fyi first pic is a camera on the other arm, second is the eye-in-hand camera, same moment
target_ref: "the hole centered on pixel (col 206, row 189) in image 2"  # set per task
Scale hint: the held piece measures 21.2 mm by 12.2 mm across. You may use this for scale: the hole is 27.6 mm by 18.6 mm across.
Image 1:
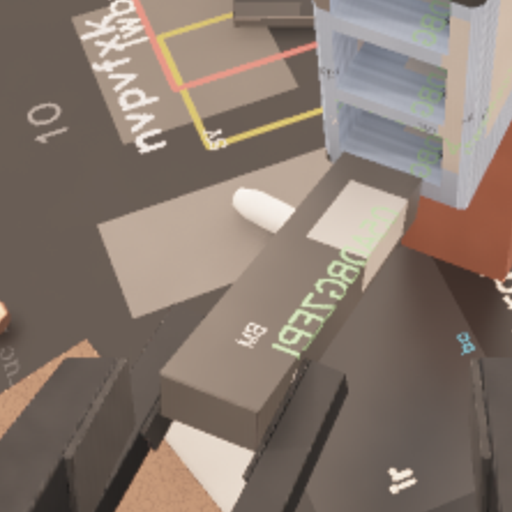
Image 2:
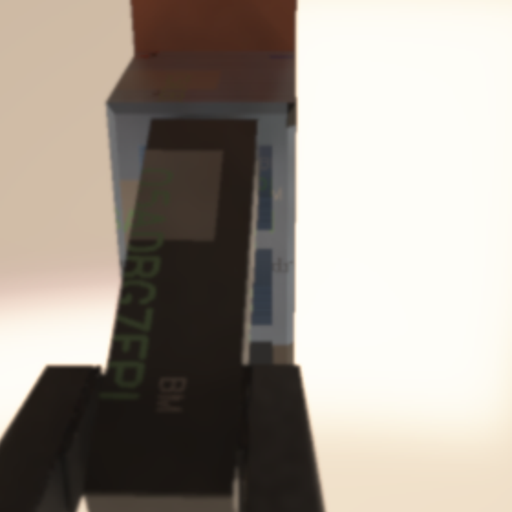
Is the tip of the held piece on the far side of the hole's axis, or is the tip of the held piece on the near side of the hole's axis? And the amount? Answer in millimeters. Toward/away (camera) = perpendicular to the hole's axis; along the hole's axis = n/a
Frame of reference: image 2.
Near side, 11 mm

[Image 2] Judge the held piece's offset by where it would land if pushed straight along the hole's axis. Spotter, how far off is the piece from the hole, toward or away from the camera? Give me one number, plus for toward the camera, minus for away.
+11 mm

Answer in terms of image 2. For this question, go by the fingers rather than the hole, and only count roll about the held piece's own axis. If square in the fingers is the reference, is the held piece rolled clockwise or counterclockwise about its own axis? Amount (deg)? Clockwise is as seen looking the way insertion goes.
Counterclockwise, 0.3°

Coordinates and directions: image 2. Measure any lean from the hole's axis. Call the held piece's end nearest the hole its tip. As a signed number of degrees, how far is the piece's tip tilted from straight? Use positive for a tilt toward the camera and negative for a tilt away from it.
+19.2°

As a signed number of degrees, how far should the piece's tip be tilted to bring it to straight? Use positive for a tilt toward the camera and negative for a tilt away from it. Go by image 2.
-19.2°

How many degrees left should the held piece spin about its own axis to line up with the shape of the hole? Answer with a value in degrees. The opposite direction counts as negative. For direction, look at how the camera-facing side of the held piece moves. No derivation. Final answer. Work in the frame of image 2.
0.1
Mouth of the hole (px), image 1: (389, 144)
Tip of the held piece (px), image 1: (381, 184)
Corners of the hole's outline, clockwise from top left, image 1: (336, 100), (443, 138), (440, 186), (340, 150)
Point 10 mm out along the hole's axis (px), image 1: (372, 174)
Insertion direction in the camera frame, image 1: [0.40, -0.81, 0.42]
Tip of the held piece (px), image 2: (206, 143)
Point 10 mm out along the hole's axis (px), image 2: (203, 205)
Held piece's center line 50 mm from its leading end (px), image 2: (185, 321)
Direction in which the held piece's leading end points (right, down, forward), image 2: [0.03, -0.76, 0.65]
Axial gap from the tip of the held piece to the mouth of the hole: 4 mm
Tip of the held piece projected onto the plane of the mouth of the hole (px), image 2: (207, 137)
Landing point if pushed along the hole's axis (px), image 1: (387, 171)
